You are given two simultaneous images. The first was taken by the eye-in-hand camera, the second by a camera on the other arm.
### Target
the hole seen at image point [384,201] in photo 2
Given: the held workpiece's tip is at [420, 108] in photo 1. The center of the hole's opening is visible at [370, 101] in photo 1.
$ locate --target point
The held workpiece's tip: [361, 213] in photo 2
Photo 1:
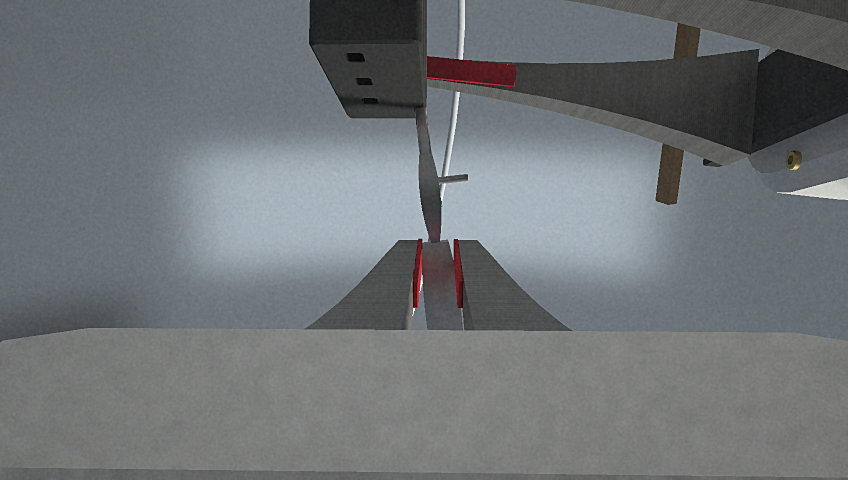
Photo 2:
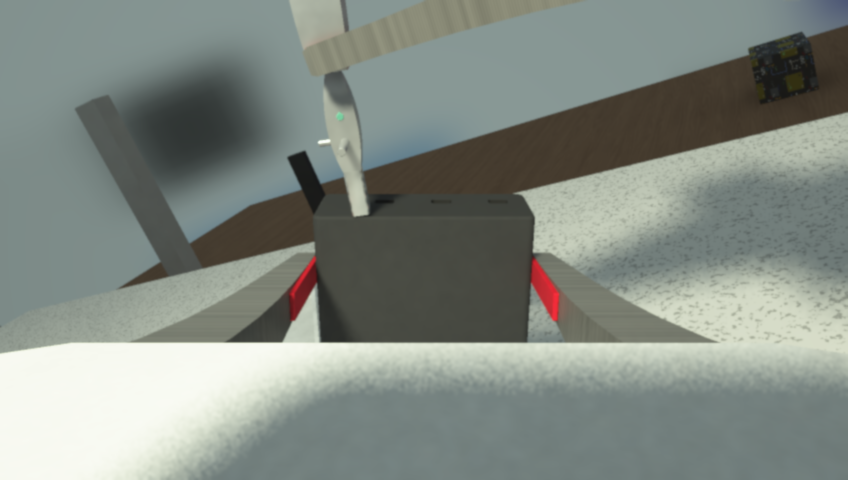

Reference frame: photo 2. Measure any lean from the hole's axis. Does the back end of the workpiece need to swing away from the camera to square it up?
Yes

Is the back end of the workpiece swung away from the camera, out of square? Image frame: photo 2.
No

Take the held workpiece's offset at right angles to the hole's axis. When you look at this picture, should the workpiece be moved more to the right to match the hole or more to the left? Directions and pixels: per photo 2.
right

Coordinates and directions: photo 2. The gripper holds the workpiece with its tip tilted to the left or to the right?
The tip is tilted to the right.

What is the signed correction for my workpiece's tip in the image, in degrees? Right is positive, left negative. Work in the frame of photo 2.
-9°

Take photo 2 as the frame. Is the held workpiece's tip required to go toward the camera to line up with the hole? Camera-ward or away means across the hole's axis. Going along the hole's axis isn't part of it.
no

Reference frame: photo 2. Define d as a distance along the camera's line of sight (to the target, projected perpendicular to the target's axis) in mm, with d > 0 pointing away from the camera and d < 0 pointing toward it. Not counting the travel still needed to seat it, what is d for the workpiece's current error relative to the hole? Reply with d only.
-12.1
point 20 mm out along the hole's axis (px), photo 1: [369, 179]
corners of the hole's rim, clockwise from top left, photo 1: [361, 98], [376, 98], [378, 104], [364, 104]
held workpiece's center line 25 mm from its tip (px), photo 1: [431, 204]
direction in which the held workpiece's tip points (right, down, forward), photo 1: [-0.11, -0.99, -0.07]
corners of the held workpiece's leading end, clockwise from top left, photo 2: [353, 211], [371, 209], [370, 214], [352, 216]
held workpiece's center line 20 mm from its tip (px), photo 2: [345, 134]
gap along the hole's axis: 0.6 mm
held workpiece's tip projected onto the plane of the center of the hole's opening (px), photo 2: [361, 215]
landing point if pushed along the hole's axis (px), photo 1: [420, 106]
